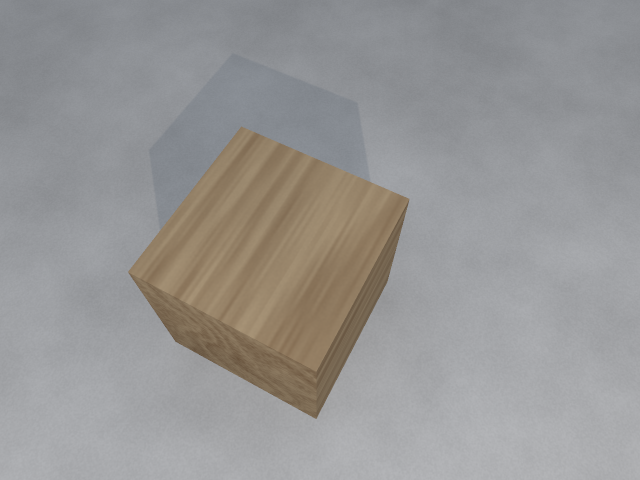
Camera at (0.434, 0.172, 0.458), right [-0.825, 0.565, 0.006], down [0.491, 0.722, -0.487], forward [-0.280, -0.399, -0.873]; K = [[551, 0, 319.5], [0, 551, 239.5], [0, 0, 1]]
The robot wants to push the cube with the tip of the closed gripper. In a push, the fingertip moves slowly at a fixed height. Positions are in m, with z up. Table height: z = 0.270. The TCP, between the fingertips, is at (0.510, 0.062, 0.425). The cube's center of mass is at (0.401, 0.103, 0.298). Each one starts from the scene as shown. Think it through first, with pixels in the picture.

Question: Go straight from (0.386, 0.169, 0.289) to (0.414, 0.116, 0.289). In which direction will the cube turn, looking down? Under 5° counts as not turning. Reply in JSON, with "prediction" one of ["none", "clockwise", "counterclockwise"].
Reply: Center of mass: (280, 277)
Path: (444, 432) to (272, 341)
Looking along the push, its line passes 0.017 m left of the center of mass.
Pushing on the left turns it clockwise.
Answer: {"prediction": "clockwise"}

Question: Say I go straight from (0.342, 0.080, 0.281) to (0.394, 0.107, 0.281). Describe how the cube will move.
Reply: Center of mass: (280, 277)
Path: (378, 175) to (307, 296)
Looking along the push, its line passes 0.007 m left of the center of mass.
Pushing on the left turns it clockwise.
Answer: It slides, and turns clockwise by about 20° (seen from above).
